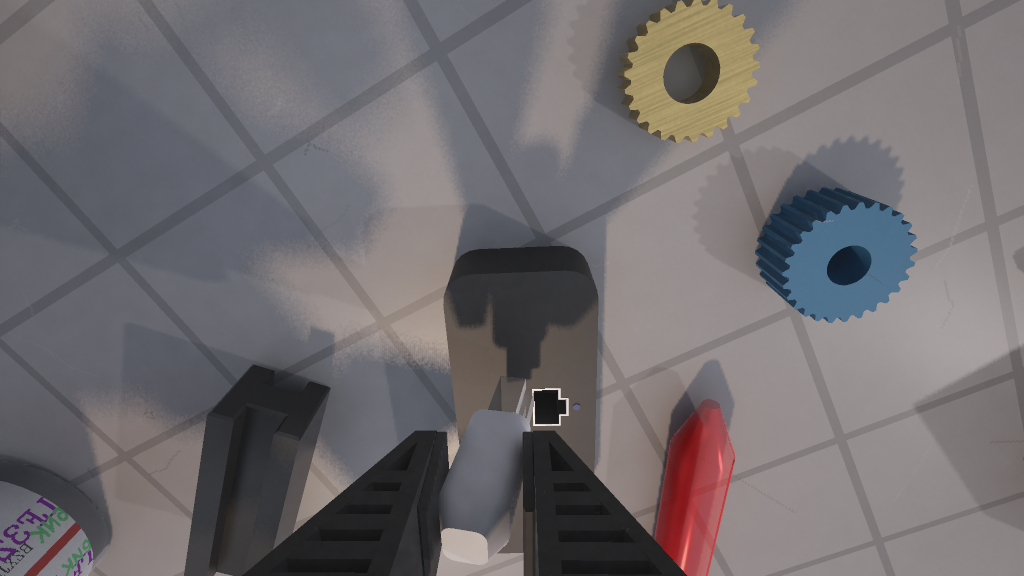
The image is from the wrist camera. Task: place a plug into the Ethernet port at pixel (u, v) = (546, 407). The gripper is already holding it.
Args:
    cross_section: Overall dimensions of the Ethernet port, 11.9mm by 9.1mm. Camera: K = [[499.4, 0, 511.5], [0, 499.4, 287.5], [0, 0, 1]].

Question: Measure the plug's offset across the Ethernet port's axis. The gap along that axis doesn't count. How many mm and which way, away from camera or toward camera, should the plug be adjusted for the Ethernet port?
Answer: 10 mm away from the camera.
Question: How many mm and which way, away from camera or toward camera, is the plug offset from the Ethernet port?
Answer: 10 mm toward the camera.
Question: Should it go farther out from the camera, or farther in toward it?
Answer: Farther out from the camera, 10 mm.
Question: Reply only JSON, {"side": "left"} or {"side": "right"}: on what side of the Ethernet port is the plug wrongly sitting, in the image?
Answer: {"side": "left"}
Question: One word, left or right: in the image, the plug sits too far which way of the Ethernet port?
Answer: left
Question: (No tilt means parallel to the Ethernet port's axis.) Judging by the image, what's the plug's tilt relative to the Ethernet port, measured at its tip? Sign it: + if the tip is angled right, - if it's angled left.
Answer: 10.7°
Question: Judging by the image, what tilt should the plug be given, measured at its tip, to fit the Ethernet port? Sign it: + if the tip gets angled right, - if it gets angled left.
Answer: -10.7°
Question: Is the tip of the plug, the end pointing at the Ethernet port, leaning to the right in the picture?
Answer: Yes
